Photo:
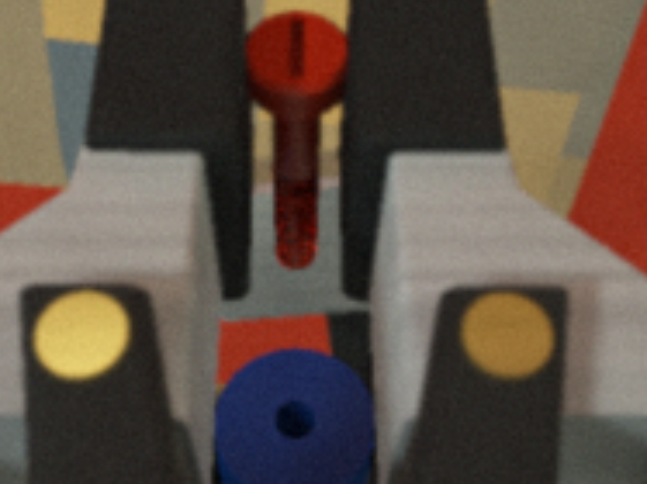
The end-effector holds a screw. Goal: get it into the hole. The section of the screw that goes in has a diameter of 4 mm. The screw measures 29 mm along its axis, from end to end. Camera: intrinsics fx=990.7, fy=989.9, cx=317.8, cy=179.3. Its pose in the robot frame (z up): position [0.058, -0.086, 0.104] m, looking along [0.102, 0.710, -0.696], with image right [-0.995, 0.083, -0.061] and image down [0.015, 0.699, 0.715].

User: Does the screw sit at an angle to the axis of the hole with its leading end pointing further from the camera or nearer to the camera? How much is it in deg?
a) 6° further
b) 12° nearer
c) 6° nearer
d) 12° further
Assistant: a
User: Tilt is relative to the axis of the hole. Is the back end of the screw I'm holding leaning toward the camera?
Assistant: Yes.
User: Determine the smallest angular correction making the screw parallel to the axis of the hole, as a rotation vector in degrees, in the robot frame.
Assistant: [6, -1, 0]
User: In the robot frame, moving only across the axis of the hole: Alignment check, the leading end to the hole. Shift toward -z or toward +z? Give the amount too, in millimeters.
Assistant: +z, 3.0 mm
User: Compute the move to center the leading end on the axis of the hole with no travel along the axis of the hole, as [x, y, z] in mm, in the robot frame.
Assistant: [-0.2, 0.3, 3.0]
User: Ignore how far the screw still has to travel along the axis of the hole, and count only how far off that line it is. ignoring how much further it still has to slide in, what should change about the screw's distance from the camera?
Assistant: make it closer
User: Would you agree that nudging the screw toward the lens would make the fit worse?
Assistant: No
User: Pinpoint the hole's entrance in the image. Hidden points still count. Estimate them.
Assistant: (295, 419)
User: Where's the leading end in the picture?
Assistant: (296, 252)
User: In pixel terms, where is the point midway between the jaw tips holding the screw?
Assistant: (296, 71)
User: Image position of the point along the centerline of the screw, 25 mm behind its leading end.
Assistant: (296, 88)
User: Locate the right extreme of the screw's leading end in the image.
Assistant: (317, 252)
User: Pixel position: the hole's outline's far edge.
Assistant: (295, 401)
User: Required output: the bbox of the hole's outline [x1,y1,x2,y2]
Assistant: [274, 401, 315, 438]
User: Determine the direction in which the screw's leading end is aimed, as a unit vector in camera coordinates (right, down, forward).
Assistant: [-0.02, 0.54, 0.84]
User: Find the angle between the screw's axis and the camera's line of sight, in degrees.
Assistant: 28°
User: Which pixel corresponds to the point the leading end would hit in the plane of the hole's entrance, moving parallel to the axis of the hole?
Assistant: (295, 395)
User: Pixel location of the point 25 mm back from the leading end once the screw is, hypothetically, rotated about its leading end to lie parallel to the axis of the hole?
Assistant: (296, 61)
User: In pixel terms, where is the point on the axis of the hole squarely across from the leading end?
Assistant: (295, 279)
